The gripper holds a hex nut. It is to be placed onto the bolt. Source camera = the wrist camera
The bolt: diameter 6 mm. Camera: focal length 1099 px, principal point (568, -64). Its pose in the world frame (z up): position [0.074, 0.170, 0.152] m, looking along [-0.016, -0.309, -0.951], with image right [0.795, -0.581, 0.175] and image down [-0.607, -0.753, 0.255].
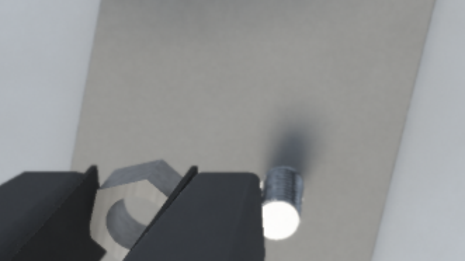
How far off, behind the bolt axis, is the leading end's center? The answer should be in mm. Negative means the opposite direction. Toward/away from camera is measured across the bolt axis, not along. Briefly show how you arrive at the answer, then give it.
Leading end at (153, 200), bolt at (277, 220)
Gap along the axis ≈ 17.0 mm
Pushed straight on, it lands at (178, 136)
Its miss has a component of 65.0 px toward the viewer
Scale that way ≈ 7.1 px/mm
Offset = 65.0 / 7.1 = 9.2 mm
So: -9.2

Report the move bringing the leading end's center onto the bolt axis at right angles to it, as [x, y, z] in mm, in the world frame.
[1.5, -17.3, 0.0]

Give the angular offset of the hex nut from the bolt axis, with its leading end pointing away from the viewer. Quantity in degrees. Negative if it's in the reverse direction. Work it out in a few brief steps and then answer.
Leading end at (153, 200)
10 mm back along its center line: (119, 248)
If it were straight, that would be at (135, 247)
The difference has a component of 4.4 px away from the viewer
At about 8.71 px/mm, that's 4.4 / 8.71 = 0.5 mm
Its tail end leans asin(0.5 / 10) = 3° that way, so its leading end points toward the viewer
So: -3

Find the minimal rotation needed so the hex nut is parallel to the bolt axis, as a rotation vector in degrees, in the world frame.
[6, 8, 0]

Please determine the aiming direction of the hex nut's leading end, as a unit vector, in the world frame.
[0.14, -0.10, -0.99]

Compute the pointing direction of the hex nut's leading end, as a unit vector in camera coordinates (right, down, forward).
[-0.01, -0.26, 0.97]
